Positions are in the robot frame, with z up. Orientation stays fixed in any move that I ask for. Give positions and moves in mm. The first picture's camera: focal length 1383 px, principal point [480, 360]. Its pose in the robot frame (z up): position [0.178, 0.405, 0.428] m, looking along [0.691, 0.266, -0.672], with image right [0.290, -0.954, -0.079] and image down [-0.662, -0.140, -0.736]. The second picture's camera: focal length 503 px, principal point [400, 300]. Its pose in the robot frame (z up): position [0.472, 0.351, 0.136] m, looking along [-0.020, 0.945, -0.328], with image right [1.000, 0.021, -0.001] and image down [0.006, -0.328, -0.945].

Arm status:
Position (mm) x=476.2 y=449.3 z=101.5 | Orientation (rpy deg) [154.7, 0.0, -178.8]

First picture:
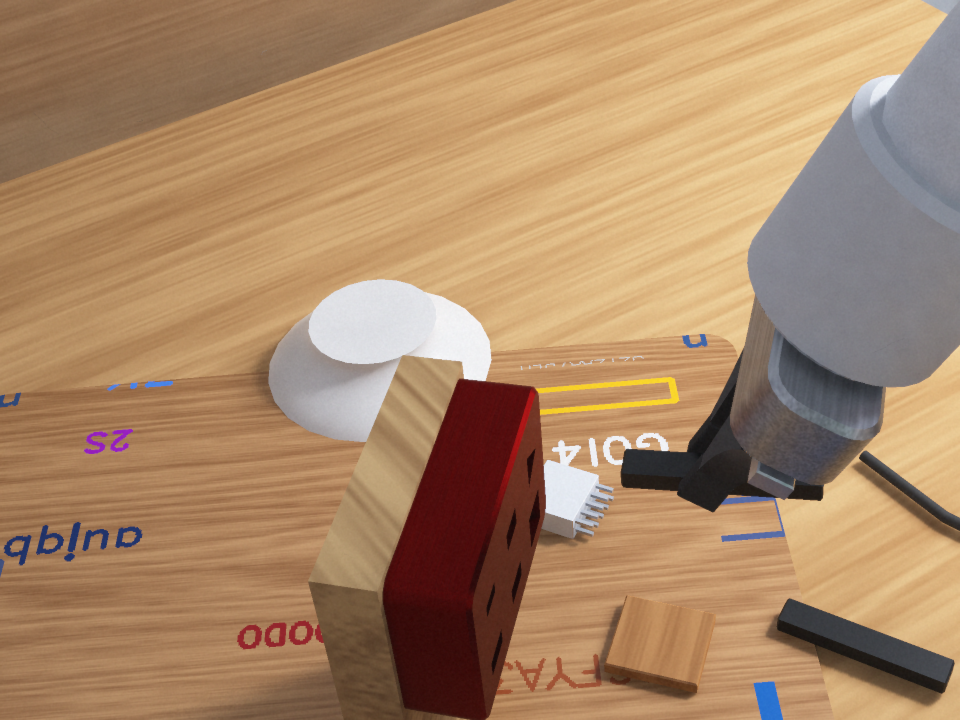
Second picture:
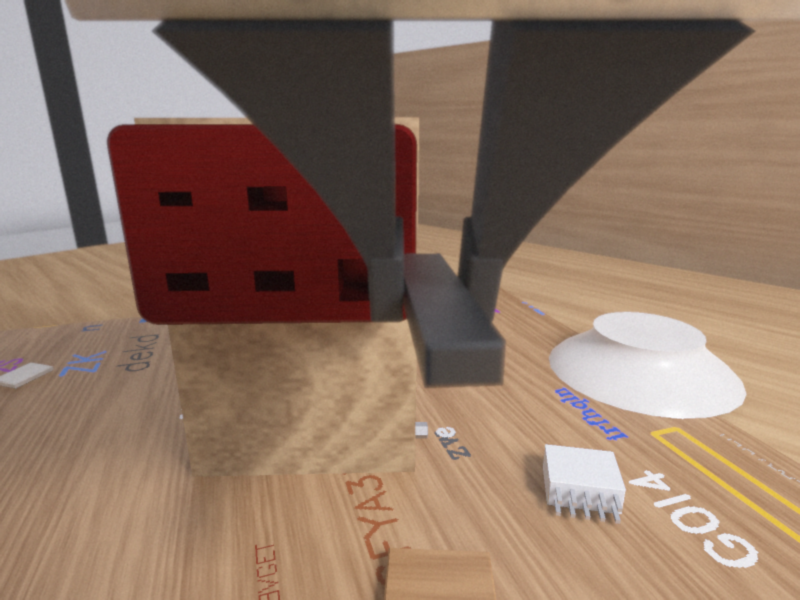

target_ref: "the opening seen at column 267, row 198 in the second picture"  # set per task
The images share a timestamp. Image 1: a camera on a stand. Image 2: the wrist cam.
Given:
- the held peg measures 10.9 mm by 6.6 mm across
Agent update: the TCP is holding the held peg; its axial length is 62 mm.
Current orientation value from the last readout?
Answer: [154.7, 0.0, -178.8]
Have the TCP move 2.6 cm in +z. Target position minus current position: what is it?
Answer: x=0.0 y=0.0 z=26.0
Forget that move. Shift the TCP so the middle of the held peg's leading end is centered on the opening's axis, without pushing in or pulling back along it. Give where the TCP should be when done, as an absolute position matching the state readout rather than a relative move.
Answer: x=434.1 y=447.0 z=115.0
